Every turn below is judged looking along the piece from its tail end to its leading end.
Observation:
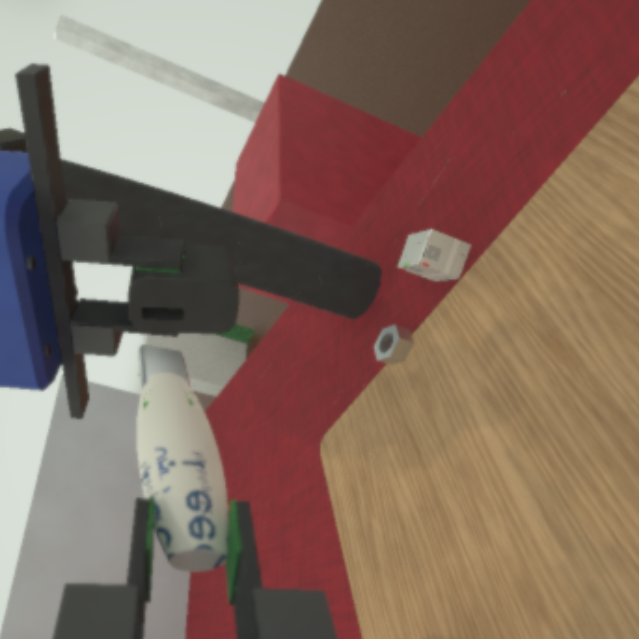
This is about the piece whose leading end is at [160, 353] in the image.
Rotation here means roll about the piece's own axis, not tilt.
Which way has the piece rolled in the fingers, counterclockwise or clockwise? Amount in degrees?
Clockwise, 16°

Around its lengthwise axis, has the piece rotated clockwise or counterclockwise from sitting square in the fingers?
Clockwise
